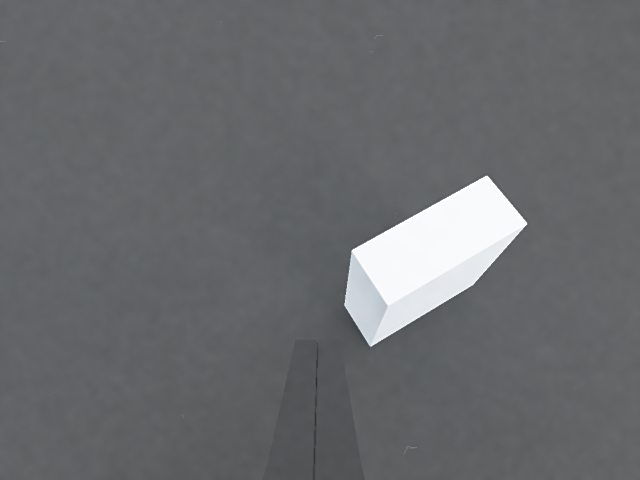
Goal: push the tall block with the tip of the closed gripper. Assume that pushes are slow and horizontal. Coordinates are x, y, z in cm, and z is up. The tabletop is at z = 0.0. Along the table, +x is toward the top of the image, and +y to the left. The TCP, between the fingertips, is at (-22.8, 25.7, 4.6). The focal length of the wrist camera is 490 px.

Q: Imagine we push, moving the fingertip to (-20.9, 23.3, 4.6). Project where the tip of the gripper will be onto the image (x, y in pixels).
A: (391, 296)

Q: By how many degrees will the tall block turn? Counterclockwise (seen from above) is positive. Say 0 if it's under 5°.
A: 0

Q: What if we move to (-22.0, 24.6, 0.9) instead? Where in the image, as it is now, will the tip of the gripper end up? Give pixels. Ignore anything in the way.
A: (347, 350)
